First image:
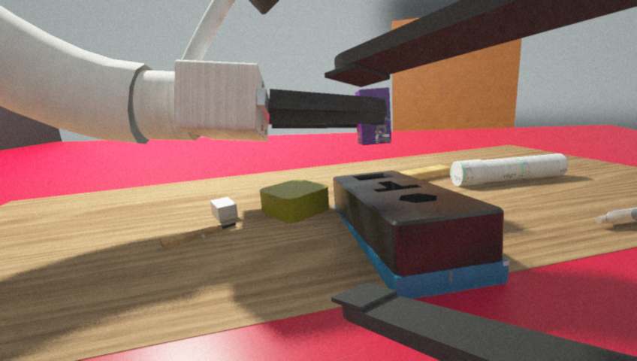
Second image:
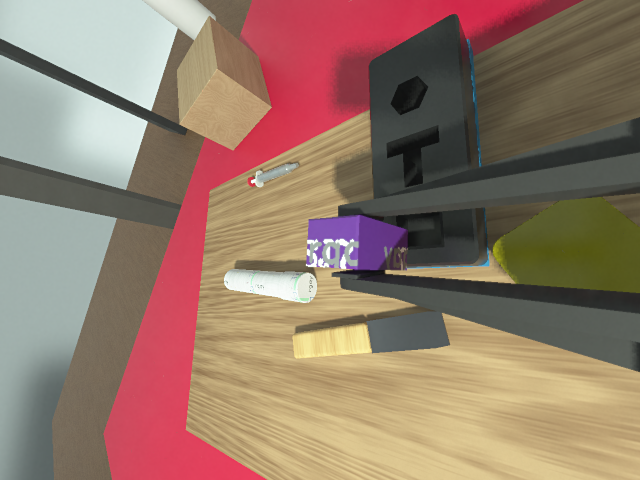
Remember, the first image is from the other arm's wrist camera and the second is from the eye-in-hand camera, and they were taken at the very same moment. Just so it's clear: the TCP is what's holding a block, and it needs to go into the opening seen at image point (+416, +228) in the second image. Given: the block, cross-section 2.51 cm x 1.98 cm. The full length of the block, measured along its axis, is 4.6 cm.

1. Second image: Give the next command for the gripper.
Twist the block 4.7° counterclockwise, as seen from its rear end. Move the block 15.7 mm toward the top of the picture and 2.5 mm to the near side. Then slide it straight in.

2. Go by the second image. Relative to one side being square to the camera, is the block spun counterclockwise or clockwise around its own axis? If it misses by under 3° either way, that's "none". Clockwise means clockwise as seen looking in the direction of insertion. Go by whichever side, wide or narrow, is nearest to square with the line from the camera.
Counterclockwise
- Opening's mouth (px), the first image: [372, 176]
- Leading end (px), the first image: [374, 143]
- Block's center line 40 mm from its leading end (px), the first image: [371, 96]
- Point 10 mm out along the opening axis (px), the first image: [372, 164]
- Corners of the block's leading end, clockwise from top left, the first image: [358, 144], [384, 141], [390, 143], [363, 145]
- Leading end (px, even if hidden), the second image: [384, 250]
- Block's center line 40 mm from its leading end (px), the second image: [338, 243]
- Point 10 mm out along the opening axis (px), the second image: [409, 225]
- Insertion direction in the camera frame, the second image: [0.64, 0.10, 0.76]
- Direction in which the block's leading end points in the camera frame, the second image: [0.64, 0.09, 0.77]
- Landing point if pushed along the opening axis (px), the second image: [405, 253]
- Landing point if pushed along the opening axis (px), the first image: [375, 173]
